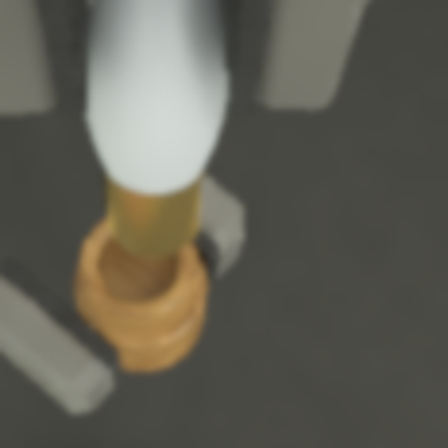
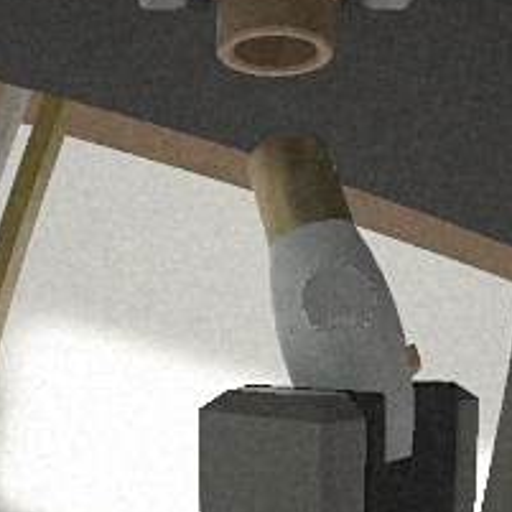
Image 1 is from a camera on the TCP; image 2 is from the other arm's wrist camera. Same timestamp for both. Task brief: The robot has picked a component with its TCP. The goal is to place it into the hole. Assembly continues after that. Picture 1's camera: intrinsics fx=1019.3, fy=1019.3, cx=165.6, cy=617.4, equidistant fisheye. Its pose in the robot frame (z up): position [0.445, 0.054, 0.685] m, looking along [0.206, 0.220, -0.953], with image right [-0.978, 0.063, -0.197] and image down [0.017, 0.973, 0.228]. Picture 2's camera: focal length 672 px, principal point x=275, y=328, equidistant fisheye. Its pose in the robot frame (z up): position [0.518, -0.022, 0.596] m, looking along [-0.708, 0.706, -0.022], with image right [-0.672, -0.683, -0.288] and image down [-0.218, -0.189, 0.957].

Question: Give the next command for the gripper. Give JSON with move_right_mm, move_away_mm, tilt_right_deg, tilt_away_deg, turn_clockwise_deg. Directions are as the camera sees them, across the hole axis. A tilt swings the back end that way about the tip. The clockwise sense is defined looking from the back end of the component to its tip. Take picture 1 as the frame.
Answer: {"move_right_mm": -1.9, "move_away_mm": 0.2, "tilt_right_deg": -2, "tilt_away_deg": -19, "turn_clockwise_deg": 0}
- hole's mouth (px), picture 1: x=138, y=261
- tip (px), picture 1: x=153, y=228
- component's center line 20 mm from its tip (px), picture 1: x=155, y=97
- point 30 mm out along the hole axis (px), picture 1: x=130, y=159
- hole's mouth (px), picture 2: x=275, y=55
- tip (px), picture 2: x=285, y=151
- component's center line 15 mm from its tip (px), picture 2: x=320, y=268
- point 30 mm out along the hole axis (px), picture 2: x=275, y=306
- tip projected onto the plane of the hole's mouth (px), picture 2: x=285, y=60
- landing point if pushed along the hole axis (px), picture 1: x=154, y=261

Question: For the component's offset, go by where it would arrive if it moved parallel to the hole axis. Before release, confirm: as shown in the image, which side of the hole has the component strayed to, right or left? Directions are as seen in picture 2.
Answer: Right
